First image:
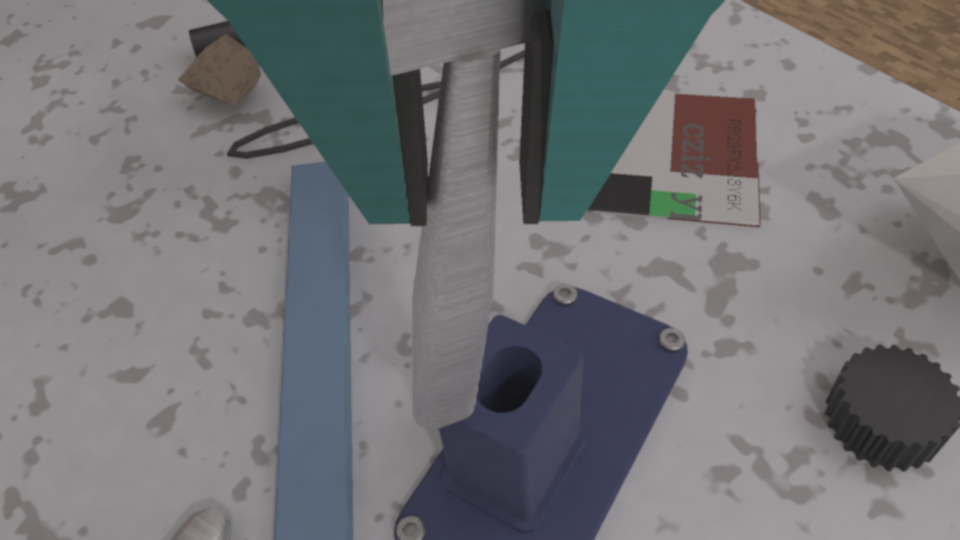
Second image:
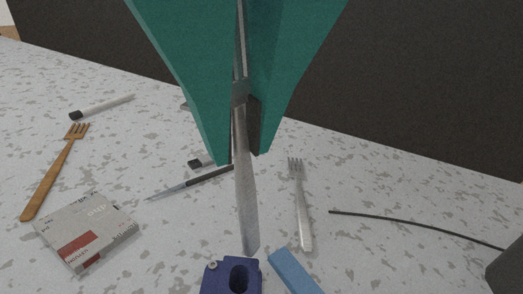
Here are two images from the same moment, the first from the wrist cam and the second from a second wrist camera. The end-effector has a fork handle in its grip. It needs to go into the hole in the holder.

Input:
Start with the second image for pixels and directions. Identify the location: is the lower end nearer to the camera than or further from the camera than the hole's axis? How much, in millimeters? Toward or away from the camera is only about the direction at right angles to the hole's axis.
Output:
15.6 mm further
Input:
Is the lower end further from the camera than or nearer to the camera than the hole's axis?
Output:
further
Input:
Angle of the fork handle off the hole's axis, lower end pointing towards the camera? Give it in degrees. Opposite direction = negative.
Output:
+0.6
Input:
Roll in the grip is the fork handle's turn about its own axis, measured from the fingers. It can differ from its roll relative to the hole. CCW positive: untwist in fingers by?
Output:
-21.3°
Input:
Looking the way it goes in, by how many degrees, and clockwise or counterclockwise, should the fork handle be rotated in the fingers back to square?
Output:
It should be rotated 21.3° clockwise back to square.
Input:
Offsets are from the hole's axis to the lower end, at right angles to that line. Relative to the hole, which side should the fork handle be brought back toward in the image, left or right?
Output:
Left
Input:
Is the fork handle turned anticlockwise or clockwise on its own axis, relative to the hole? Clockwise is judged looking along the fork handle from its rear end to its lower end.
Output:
clockwise
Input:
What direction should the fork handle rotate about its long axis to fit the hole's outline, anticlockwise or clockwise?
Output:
anticlockwise
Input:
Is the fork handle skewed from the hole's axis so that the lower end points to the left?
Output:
no
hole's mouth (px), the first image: (509, 378)
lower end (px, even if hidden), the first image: (443, 415)
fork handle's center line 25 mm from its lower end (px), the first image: (447, 361)
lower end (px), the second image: (252, 252)
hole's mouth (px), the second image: (239, 278)
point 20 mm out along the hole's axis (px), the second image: (242, 258)
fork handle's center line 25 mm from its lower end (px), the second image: (249, 224)
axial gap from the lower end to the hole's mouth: 3.3 mm
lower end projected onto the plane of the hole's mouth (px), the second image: (251, 255)
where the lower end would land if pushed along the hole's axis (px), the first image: (445, 423)
